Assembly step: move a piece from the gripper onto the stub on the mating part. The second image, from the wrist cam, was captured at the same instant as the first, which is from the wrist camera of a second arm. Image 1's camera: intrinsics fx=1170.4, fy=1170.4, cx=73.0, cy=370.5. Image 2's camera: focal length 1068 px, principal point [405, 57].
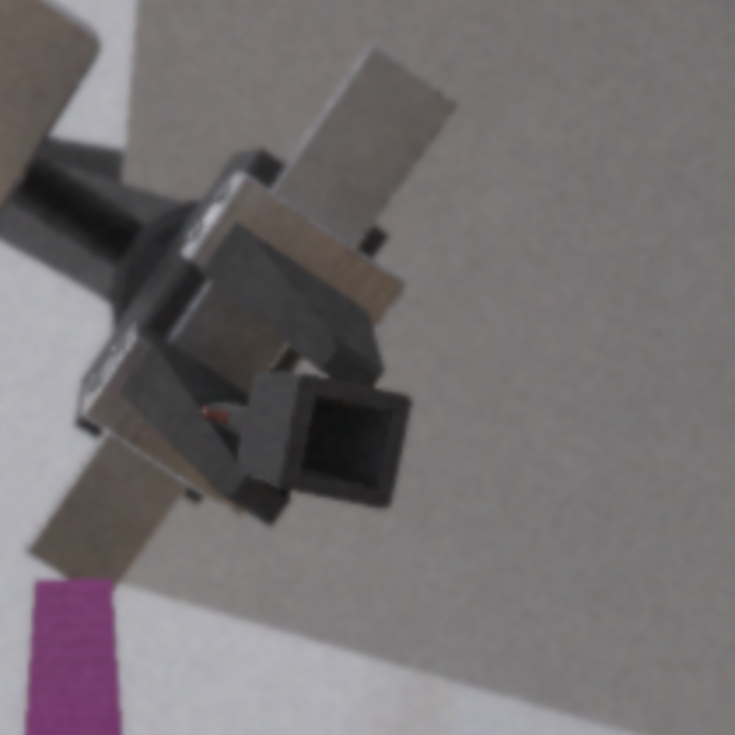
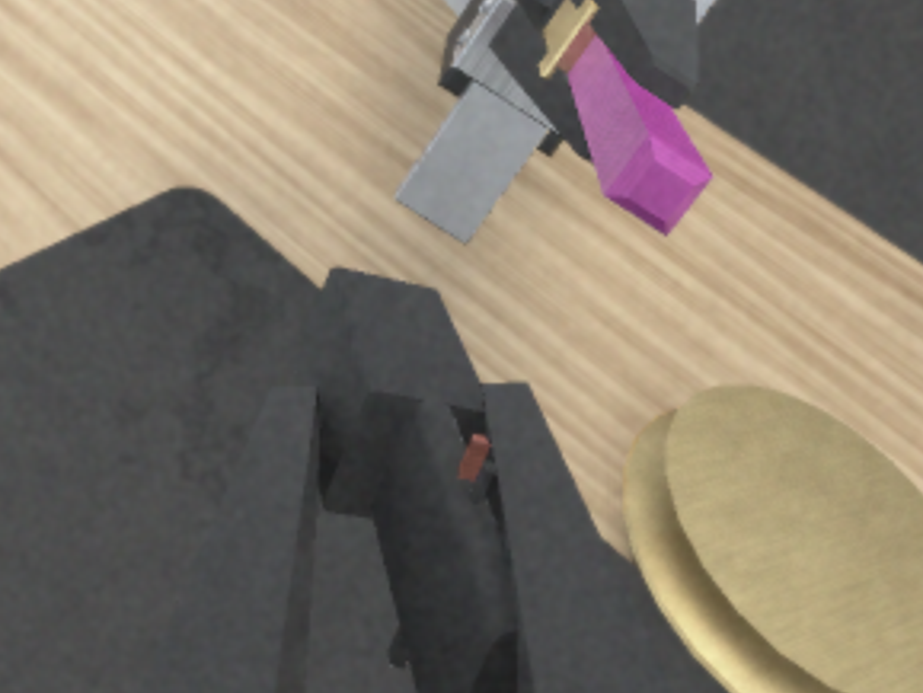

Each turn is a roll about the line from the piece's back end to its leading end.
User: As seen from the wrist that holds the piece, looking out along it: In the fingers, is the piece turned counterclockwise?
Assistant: No
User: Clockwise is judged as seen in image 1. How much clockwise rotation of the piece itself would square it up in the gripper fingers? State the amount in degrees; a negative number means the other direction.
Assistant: 22
